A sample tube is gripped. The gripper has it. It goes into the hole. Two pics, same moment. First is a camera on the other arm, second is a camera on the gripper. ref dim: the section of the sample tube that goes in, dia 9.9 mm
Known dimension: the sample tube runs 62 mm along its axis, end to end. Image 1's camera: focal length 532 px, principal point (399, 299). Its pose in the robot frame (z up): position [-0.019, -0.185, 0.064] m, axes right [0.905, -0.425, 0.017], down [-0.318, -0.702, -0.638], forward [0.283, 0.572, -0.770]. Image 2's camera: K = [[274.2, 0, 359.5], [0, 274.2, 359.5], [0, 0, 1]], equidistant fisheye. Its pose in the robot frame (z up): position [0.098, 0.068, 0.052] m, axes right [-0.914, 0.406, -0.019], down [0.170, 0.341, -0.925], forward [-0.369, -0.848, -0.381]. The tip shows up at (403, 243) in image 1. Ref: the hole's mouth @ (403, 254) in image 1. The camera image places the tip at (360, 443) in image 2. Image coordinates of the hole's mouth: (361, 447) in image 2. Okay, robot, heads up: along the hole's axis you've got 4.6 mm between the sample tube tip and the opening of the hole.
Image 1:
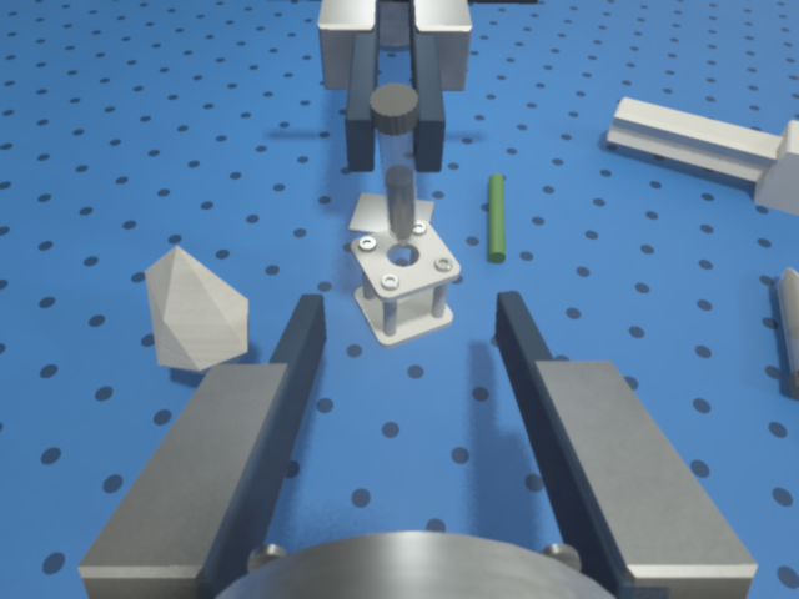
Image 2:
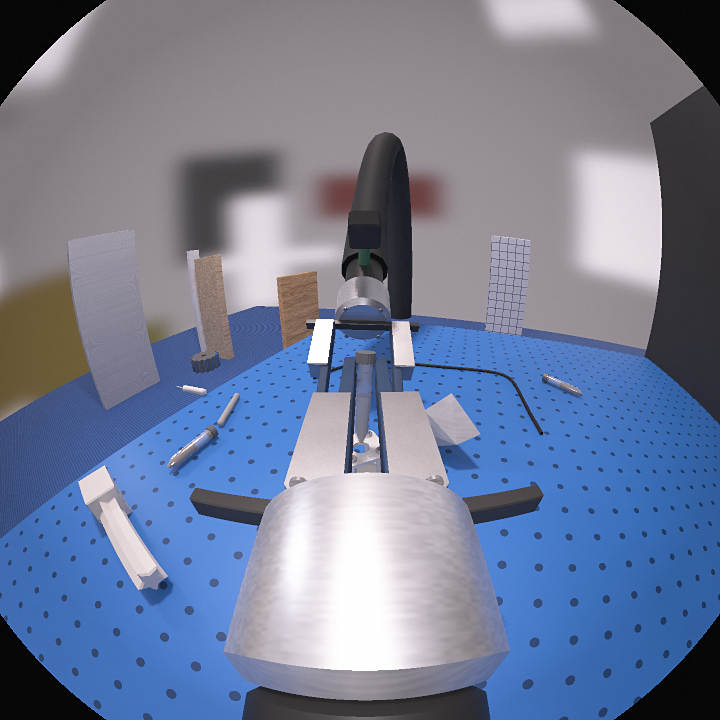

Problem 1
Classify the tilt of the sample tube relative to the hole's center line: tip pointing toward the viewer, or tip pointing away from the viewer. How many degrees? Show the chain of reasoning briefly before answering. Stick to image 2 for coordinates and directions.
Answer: If it were straight, the sample tube would be seen about 50° from end-on
It's seen about 60° from end-on
Its rear end leans 60 - 50 = 10° away from the viewer, so its tip points toward the viewer
Answer: 10 deg toward
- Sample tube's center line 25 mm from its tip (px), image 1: (400, 196)
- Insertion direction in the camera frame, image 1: [-0.02, 0.64, 0.77]
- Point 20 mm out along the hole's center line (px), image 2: (360, 424)
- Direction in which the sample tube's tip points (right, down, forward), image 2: [-0.05, 0.98, 0.21]
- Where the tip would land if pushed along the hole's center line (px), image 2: (361, 448)
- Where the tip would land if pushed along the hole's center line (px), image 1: (403, 252)
